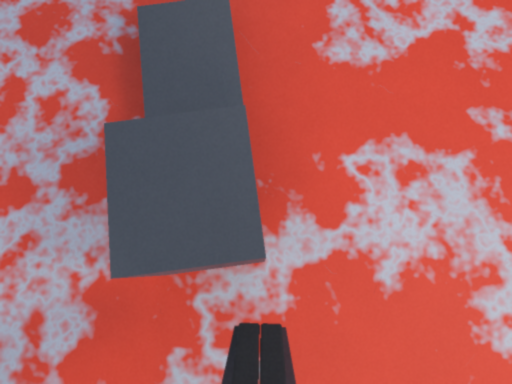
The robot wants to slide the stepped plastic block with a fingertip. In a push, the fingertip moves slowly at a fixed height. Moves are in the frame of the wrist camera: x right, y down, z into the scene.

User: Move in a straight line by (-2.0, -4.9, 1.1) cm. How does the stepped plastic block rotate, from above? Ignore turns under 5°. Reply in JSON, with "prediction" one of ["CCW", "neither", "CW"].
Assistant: {"prediction": "neither"}

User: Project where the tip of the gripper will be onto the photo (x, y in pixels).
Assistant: (206, 202)

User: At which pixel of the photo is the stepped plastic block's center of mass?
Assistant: (196, 163)

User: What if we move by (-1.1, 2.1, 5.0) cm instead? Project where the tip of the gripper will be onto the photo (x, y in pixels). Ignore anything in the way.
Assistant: (236, 341)

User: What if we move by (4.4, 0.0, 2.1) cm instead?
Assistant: (367, 321)
